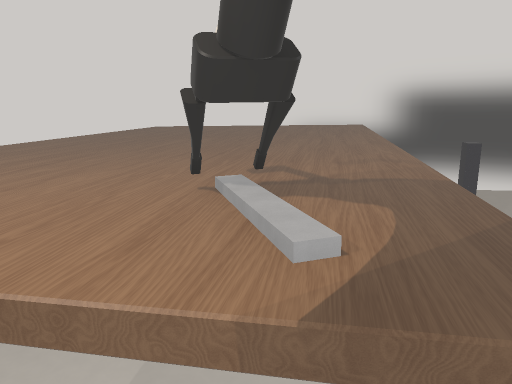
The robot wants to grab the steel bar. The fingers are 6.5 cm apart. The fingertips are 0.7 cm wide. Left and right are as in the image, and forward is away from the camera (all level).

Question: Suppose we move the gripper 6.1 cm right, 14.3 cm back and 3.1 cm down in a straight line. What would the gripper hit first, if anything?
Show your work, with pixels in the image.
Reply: Path of the gripper's tip: [227, 168] to [291, 235]
Height above the table: 2.2 cm to -1.0 cm
After 9.7 cm, a finger hits the table at [219, 211].
Answer: The table
